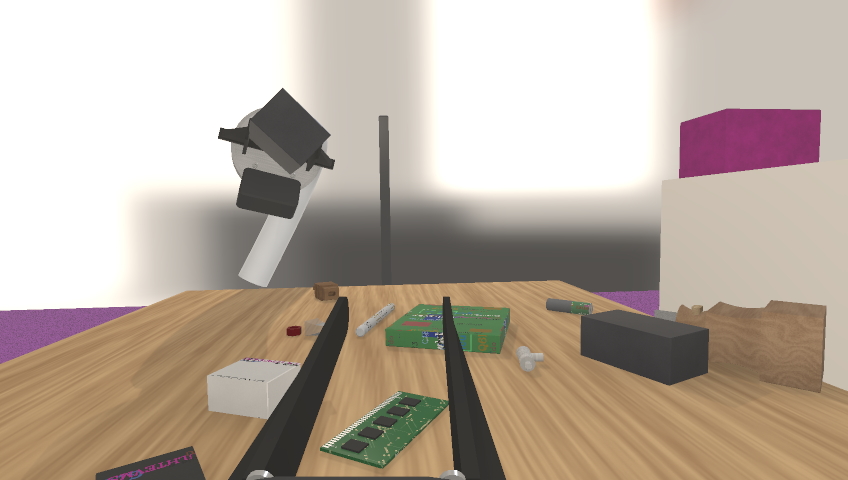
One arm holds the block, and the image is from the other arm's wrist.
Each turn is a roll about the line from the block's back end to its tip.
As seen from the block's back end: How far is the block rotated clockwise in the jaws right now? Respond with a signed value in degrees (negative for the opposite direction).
-28.9
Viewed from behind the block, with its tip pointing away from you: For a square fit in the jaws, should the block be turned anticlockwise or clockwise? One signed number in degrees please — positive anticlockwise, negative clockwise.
-28.9
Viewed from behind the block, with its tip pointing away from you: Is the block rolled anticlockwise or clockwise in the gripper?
Anticlockwise
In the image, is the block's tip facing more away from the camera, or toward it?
Toward
